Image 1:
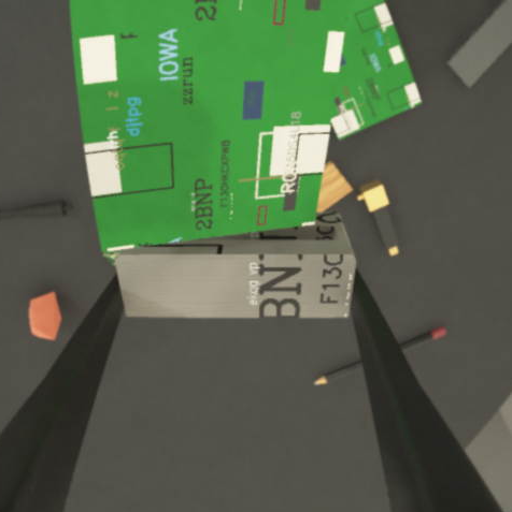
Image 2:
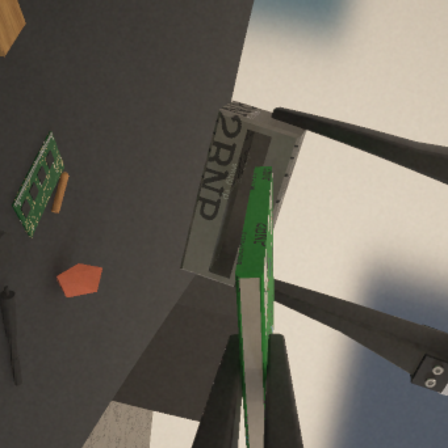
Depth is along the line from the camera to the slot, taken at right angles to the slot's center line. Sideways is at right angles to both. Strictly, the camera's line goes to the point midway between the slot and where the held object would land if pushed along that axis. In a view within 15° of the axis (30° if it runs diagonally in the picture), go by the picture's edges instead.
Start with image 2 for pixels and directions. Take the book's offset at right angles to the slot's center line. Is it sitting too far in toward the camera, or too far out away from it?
Too far out away from it
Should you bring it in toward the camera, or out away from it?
In toward the camera
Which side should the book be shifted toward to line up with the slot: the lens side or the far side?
the lens side
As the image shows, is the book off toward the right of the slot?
Yes
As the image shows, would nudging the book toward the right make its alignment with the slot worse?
Yes
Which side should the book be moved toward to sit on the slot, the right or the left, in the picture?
left
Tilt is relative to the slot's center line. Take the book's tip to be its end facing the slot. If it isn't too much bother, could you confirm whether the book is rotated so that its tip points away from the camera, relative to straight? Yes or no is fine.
Yes
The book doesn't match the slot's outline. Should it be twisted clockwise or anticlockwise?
clockwise
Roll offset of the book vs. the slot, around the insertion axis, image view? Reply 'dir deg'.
ccw 17
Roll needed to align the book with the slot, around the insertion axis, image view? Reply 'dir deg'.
cw 17
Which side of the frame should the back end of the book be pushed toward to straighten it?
Left
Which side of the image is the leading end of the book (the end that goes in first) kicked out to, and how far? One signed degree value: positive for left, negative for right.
8°
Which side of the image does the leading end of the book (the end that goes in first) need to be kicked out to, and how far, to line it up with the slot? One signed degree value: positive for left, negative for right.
-8°
